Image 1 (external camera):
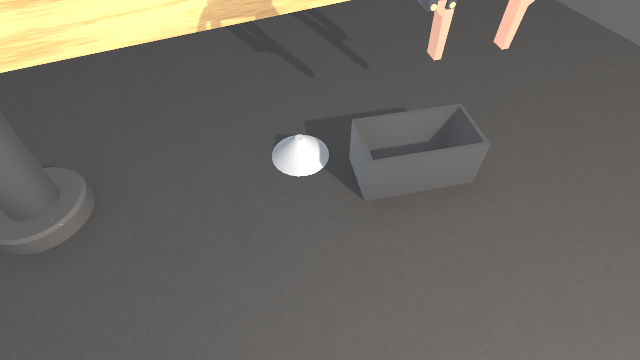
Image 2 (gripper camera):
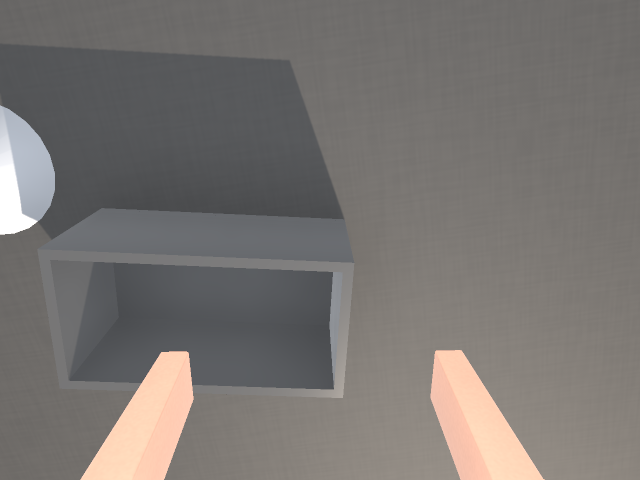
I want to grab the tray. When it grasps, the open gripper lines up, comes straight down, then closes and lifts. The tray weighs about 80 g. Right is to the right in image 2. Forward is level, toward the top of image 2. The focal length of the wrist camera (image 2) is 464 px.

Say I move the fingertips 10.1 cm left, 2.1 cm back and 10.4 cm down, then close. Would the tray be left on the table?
No

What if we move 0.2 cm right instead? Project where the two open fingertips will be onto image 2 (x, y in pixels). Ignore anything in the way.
(198, 376) and (439, 375)

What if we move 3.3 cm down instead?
(217, 310) and (406, 310)

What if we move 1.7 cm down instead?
(206, 338) and (417, 337)

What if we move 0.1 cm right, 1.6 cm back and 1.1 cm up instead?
(192, 464) and (445, 462)

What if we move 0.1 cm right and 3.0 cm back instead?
(207, 473) and (428, 471)

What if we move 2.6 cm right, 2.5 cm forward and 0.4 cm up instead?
(298, 285) and (566, 285)
